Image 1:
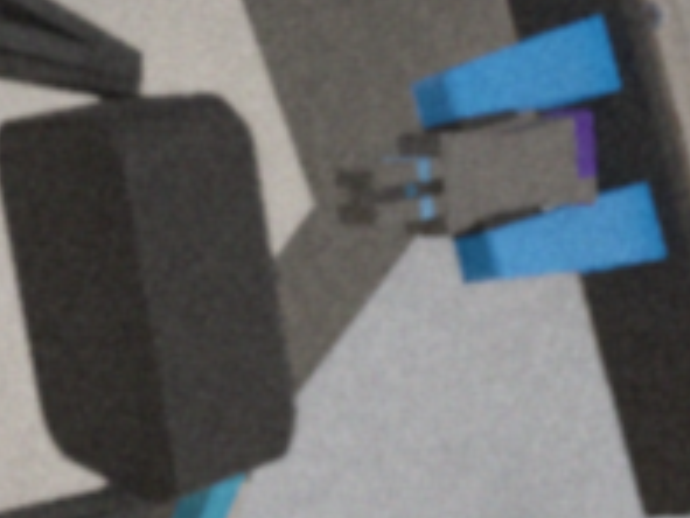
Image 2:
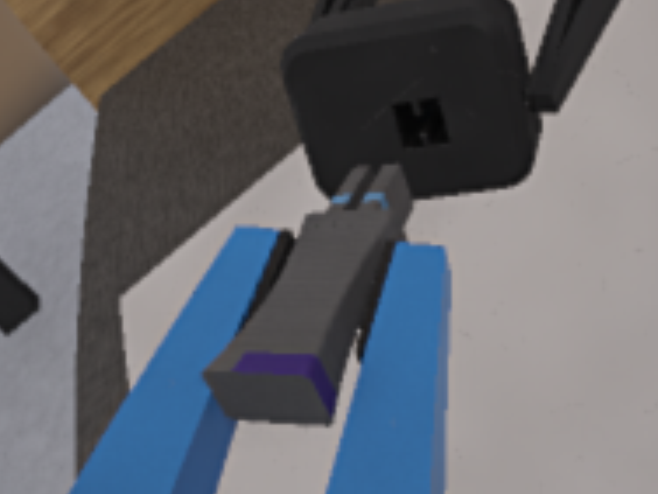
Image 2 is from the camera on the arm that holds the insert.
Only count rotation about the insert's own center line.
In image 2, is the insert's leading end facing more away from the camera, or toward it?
away
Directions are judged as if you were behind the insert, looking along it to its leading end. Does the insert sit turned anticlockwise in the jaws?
yes
